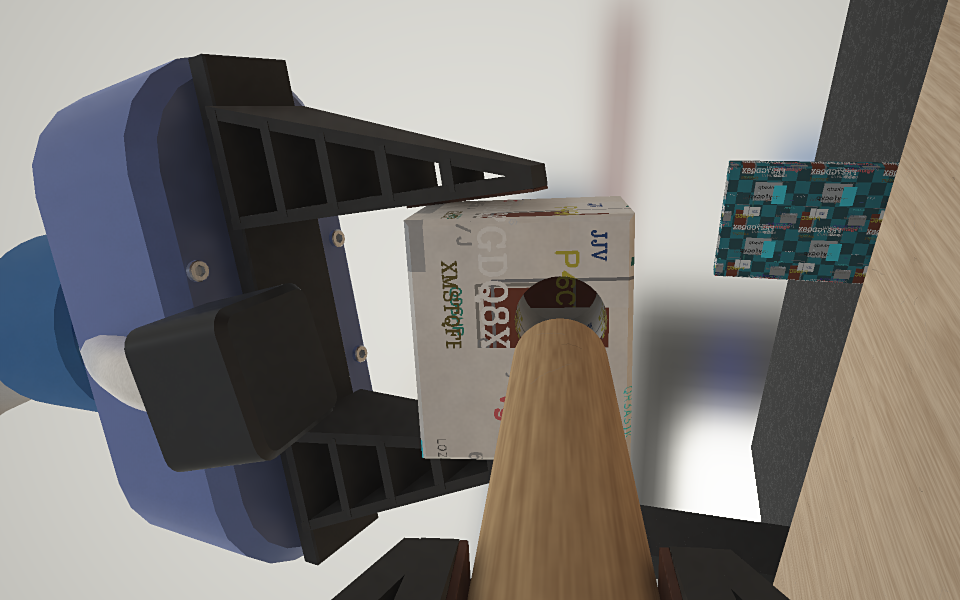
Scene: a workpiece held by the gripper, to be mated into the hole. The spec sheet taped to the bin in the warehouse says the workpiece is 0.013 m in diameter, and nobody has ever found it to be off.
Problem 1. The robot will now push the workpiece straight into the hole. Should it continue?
Yes. It's lined up and straight, so push it straight in.
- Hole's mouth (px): [560, 320]
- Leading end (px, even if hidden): [560, 361]
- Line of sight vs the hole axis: 17°
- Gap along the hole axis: 20.6 mm
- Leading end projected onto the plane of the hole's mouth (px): [559, 317]
